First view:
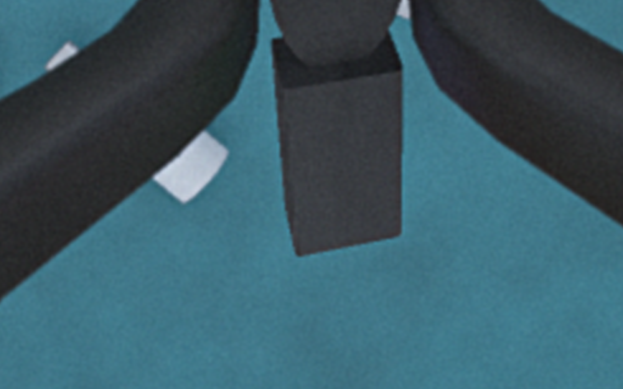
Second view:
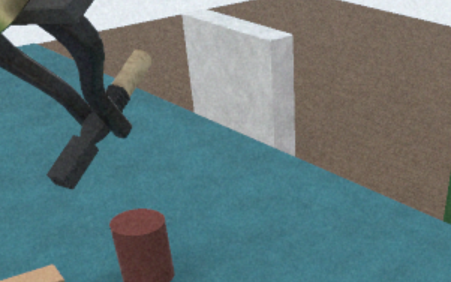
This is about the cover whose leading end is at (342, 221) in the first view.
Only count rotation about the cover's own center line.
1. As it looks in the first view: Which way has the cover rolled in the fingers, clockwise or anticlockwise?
Anticlockwise
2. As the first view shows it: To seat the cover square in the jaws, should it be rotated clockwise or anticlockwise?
Clockwise
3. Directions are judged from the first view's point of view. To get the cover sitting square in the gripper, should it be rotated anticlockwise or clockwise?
Clockwise
